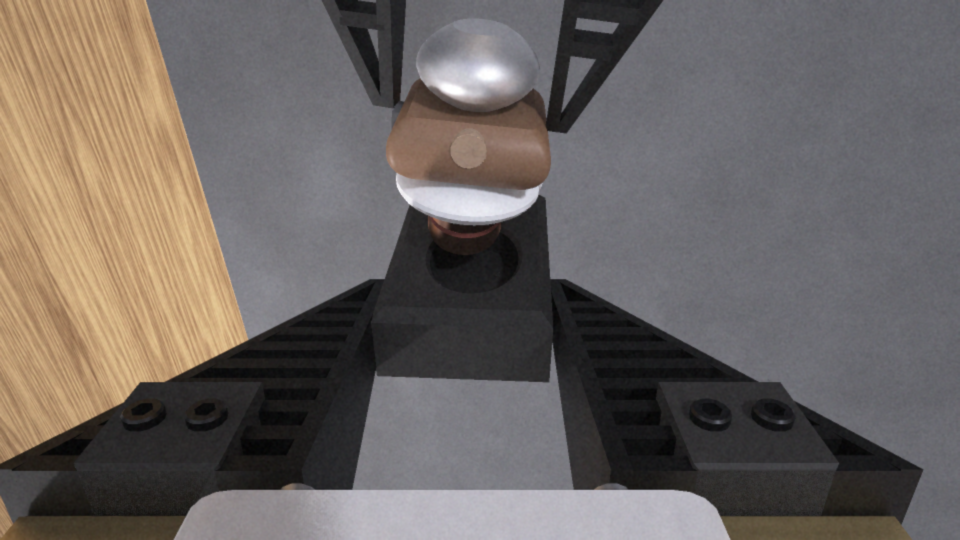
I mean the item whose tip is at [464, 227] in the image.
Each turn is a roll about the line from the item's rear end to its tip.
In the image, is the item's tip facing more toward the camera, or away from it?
away
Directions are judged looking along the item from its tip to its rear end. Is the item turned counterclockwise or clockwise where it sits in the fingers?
clockwise
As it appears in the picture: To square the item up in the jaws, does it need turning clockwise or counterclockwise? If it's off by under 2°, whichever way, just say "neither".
clockwise
